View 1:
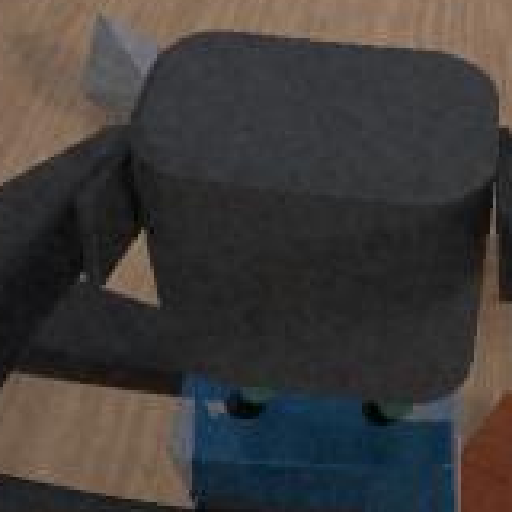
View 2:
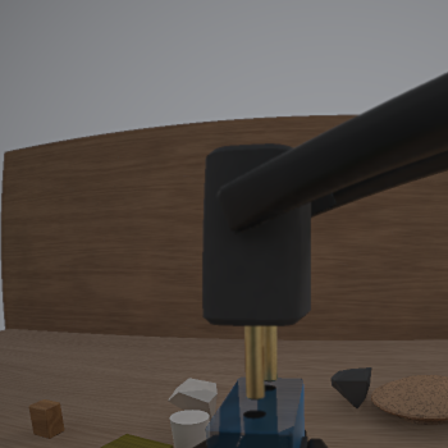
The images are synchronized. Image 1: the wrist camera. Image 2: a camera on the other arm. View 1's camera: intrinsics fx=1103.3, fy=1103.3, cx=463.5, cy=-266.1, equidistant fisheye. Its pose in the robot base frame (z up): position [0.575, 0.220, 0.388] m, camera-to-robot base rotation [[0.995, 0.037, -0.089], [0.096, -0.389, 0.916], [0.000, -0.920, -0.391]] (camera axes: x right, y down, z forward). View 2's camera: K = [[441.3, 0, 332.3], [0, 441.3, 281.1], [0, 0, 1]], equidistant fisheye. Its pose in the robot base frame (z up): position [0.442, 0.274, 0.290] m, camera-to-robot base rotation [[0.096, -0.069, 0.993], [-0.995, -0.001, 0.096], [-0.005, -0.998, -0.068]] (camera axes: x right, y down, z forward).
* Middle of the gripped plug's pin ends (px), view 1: [325, 400]
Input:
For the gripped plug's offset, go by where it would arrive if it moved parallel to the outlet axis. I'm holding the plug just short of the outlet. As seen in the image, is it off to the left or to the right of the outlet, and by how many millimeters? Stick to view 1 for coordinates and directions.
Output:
To the right, 1.9 mm
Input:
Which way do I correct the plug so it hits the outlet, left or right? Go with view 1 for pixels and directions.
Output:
left
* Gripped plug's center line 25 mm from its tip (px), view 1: [321, 295]
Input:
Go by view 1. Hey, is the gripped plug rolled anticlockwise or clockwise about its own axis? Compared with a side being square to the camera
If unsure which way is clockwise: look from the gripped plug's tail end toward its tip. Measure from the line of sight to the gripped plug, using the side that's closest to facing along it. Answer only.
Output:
Clockwise
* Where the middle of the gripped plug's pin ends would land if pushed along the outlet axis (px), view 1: [327, 409]
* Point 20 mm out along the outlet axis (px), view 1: [294, 326]
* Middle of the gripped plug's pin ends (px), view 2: [263, 388]
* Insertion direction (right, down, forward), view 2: [0.00, 1.00, 0.10]
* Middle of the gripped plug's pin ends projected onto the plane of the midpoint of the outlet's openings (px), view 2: [263, 397]
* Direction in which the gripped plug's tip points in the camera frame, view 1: [-0.06, 0.92, 0.40]
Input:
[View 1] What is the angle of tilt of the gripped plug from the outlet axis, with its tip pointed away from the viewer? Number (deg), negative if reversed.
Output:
1
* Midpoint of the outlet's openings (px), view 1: [313, 407]
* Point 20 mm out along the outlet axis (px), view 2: [258, 323]
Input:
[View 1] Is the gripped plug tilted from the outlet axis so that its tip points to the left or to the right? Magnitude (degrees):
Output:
5 degrees left
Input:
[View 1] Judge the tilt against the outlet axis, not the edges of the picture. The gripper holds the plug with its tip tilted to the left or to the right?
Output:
The tip is tilted to the left.
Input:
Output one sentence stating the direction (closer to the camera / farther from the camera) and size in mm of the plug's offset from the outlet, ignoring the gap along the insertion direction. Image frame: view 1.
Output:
The plug is 0.9 mm closer to the camera.
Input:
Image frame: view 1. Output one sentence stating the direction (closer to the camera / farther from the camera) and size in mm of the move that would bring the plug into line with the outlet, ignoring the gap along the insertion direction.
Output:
Move it 0.9 mm farther from the camera.
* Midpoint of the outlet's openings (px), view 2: [261, 400]
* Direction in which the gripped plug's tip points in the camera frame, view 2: [0.00, 1.00, 0.00]
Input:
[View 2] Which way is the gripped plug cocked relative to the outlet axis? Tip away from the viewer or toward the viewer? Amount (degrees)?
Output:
5 degrees toward
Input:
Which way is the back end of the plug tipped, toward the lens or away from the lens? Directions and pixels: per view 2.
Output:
Away from the lens
